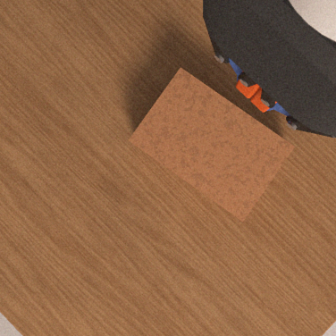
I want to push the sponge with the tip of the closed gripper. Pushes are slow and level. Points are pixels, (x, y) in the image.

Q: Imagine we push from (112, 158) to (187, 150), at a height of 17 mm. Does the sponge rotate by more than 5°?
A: Yes
